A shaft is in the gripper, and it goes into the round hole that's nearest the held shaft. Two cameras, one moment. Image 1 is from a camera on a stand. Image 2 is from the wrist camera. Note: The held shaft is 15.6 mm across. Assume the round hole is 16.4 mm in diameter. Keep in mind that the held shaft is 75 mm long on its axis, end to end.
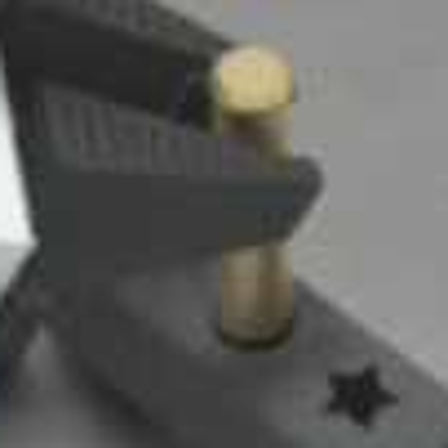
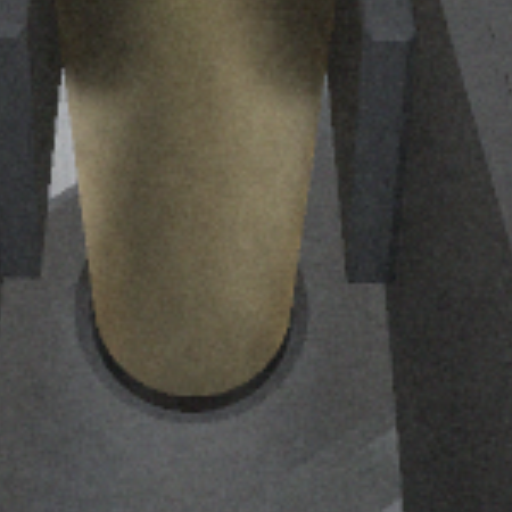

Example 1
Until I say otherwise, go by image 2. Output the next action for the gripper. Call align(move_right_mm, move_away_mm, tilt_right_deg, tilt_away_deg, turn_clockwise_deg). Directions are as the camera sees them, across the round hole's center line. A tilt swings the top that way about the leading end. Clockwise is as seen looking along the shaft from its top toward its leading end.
align(-0.1, 0.1, 0, 0, 0)
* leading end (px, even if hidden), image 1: (252, 315)
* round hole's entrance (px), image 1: (252, 315)
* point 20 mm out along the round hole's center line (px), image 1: (251, 256)
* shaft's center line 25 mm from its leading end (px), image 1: (251, 240)
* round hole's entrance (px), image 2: (191, 307)
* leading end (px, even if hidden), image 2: (192, 307)
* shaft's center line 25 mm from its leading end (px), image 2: (193, 185)
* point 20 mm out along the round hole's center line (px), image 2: (191, 212)
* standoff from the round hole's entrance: 0.2 mm
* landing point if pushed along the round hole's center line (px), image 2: (192, 308)
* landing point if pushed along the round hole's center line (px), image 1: (252, 315)
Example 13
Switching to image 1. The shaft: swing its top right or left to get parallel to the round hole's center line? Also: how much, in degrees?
0.0°
